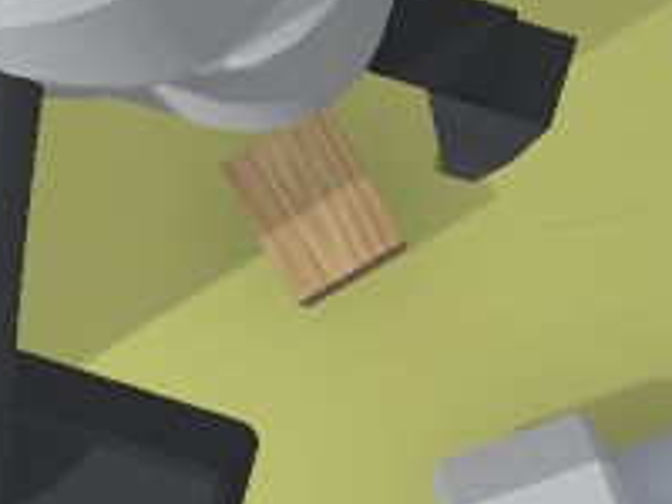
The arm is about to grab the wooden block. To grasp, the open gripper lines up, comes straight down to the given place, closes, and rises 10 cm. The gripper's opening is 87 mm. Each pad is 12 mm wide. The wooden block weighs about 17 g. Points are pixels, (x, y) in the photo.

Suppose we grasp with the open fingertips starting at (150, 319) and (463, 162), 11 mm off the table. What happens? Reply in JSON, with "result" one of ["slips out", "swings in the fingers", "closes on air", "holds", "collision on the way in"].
{"result": "holds"}
